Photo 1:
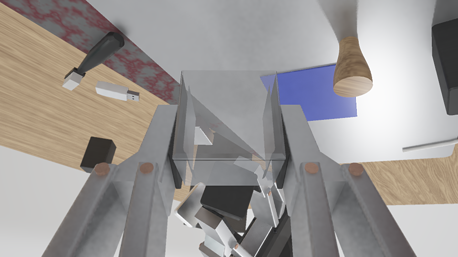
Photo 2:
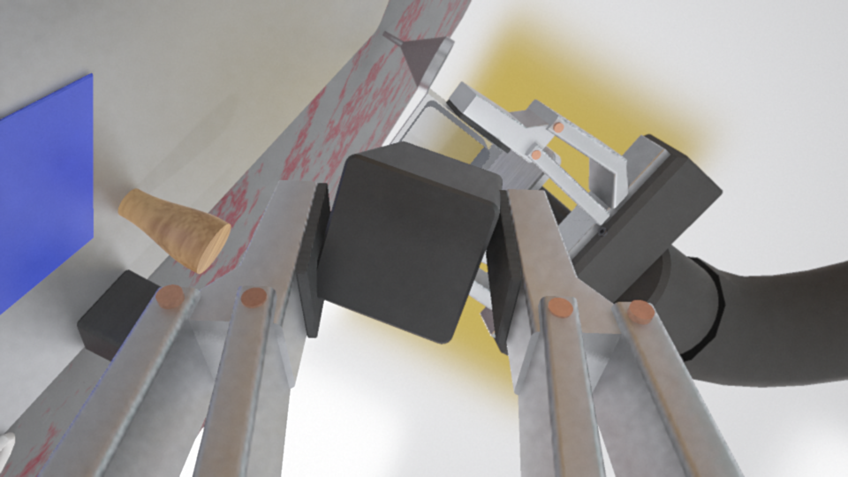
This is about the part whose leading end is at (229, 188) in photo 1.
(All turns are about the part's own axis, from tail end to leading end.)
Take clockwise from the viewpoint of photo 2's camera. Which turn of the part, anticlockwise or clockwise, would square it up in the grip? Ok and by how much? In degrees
16° anticlockwise
